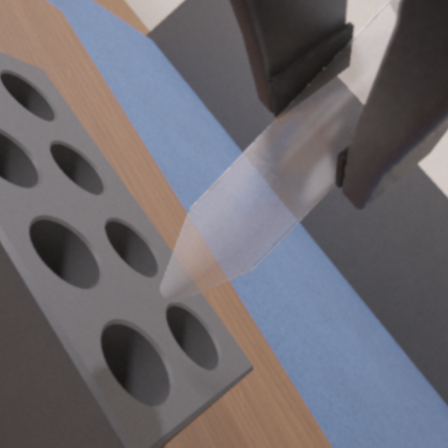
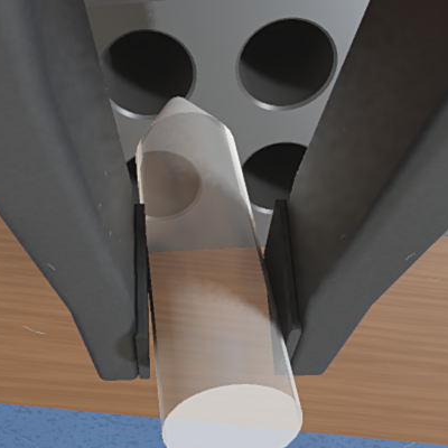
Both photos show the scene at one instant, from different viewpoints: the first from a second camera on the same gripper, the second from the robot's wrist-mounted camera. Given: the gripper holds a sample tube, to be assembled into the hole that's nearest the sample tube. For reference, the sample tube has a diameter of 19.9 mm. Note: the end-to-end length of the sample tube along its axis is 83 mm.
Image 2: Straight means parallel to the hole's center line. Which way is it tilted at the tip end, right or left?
left
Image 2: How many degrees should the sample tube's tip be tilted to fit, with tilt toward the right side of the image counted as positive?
5.0°
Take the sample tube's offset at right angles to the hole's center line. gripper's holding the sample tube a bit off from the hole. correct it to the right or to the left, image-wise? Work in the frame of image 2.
to the left
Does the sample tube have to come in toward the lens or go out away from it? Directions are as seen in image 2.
out
